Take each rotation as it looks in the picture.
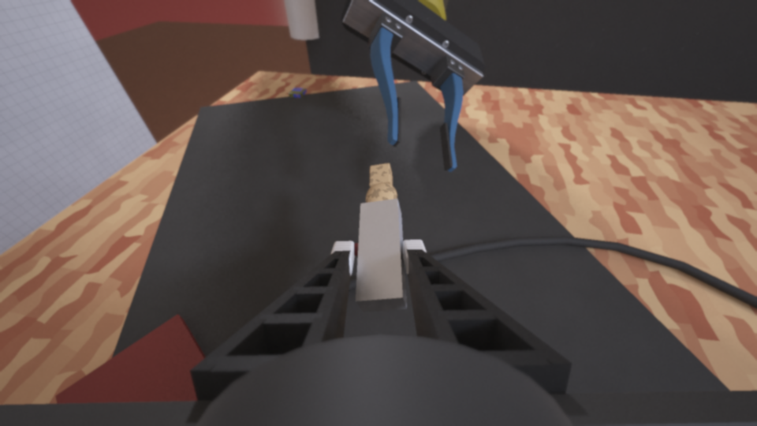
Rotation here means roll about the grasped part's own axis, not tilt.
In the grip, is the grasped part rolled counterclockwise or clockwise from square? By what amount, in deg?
Counterclockwise, 11.5°
